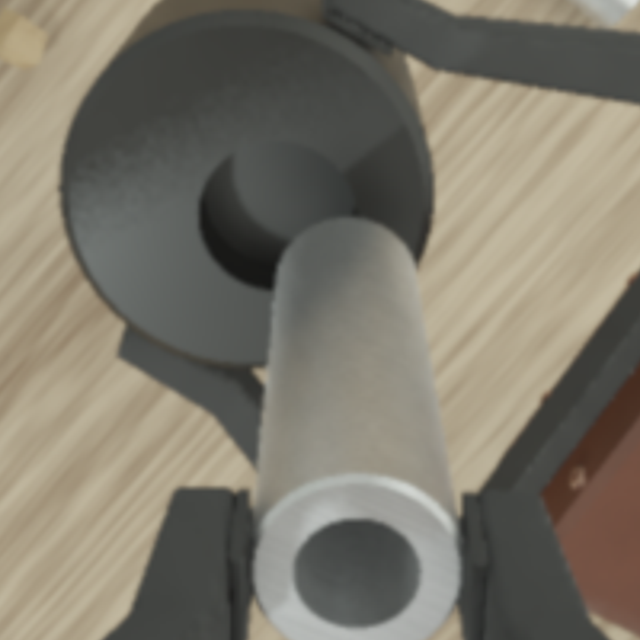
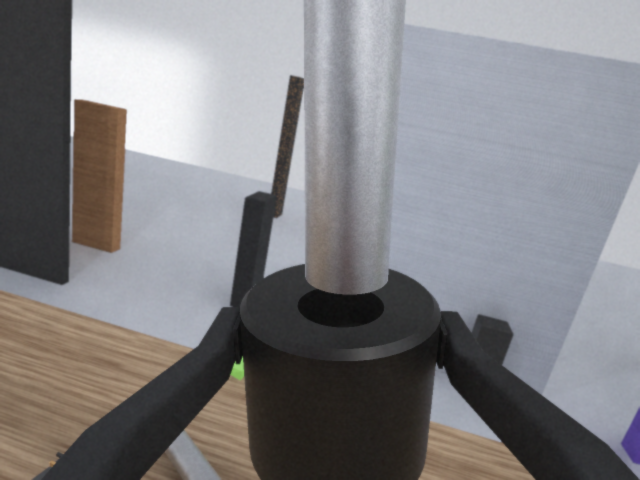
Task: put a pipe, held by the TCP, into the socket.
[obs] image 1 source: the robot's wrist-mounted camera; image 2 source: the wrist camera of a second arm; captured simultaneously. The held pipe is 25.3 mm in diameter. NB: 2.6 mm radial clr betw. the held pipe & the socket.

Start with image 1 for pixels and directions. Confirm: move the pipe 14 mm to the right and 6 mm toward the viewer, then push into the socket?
No. That move goes the wrong way. Move the pipe 14 mm to the left and 6 mm toward the viewer. Then push it straight in.
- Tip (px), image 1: (346, 284)
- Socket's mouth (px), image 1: (277, 217)
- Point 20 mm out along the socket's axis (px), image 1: (272, 254)
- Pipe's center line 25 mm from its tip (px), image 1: (348, 340)
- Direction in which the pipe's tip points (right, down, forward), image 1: [0.03, -0.33, 0.94]
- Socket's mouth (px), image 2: (340, 304)
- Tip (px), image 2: (346, 275)
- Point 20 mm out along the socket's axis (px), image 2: (341, 251)
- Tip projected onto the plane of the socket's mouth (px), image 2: (345, 326)
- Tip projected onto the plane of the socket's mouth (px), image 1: (346, 250)

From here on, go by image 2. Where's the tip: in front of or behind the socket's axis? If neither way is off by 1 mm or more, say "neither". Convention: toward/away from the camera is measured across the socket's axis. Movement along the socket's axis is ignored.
In front

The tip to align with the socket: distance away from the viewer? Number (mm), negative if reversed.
15
